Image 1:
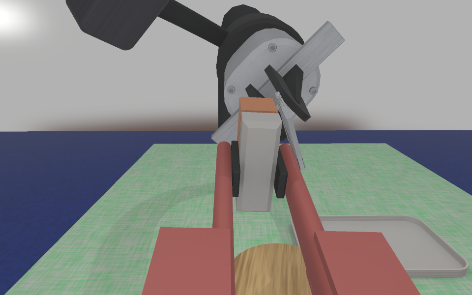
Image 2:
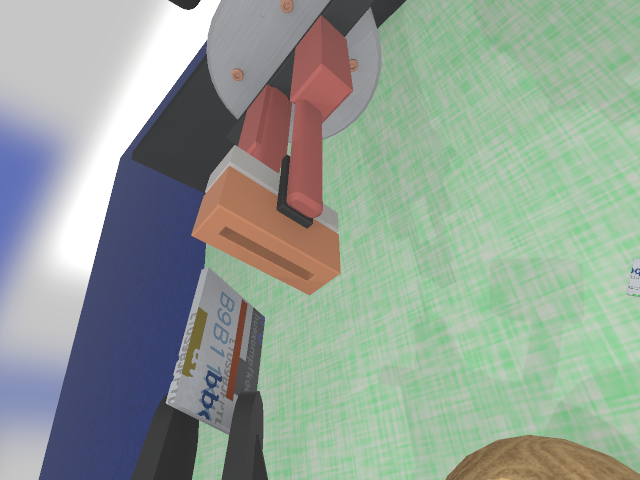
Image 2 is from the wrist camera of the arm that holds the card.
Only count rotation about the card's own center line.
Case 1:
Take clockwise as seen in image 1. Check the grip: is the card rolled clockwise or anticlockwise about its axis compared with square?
Clockwise
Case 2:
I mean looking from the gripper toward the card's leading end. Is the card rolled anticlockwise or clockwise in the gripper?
Anticlockwise
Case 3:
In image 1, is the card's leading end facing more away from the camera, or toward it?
Toward
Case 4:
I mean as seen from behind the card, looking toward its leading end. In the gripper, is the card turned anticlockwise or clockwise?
Anticlockwise
